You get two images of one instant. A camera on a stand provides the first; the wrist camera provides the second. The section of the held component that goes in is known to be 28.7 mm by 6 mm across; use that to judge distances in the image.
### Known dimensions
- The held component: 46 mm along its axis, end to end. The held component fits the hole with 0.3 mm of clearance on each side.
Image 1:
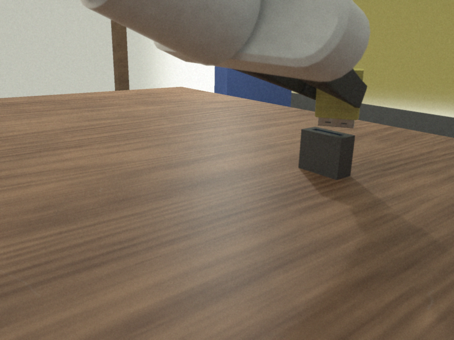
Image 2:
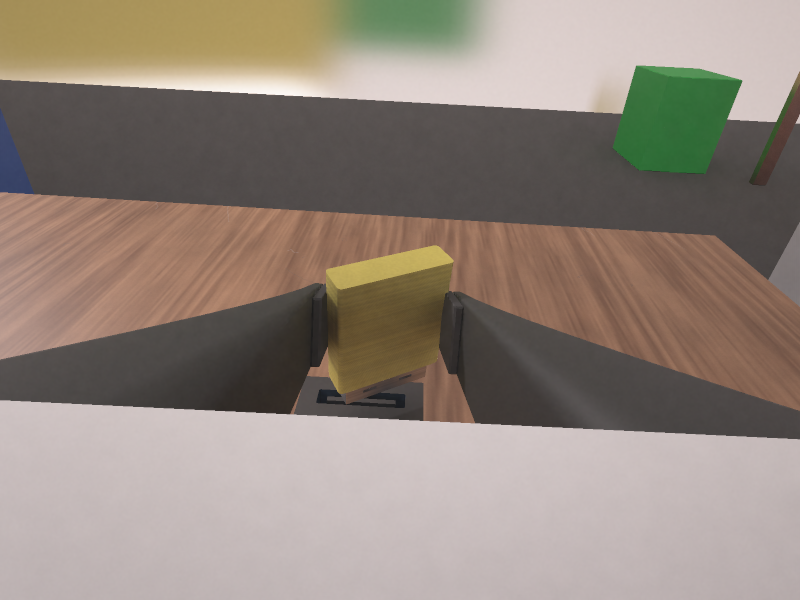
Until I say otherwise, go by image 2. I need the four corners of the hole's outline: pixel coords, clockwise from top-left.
(319, 389), (405, 394), (404, 408), (315, 403)
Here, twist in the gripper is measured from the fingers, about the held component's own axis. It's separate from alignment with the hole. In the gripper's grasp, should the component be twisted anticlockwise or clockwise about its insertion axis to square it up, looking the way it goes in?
Clockwise
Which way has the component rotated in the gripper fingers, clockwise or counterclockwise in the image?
Counterclockwise
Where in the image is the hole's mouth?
(361, 398)
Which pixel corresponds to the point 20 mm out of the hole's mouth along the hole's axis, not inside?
(361, 351)
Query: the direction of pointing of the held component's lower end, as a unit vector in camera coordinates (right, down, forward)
[-0.07, 0.79, 0.61]
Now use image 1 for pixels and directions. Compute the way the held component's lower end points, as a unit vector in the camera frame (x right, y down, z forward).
[0.02, 0.93, 0.38]
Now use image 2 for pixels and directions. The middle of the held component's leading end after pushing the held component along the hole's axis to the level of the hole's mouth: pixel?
(382, 398)
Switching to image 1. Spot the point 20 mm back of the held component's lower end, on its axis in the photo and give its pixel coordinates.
(337, 102)
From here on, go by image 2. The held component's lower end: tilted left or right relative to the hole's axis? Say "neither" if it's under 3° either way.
neither
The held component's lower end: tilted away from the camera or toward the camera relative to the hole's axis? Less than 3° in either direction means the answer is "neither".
Away
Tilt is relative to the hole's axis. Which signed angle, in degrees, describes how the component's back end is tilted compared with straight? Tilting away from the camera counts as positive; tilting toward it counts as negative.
-5°
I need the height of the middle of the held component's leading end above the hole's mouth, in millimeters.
6.4 mm
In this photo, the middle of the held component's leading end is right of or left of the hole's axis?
Right
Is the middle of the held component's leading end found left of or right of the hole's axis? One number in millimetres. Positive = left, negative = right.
-7.1
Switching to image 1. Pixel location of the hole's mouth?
(327, 132)
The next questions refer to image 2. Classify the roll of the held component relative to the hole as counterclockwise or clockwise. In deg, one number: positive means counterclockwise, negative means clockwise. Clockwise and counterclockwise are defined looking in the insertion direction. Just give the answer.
31
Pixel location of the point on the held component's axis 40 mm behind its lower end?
(390, 285)
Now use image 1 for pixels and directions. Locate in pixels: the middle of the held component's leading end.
(335, 126)
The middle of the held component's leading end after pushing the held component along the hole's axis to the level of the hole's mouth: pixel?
(335, 133)
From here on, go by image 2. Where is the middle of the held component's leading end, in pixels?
(383, 384)
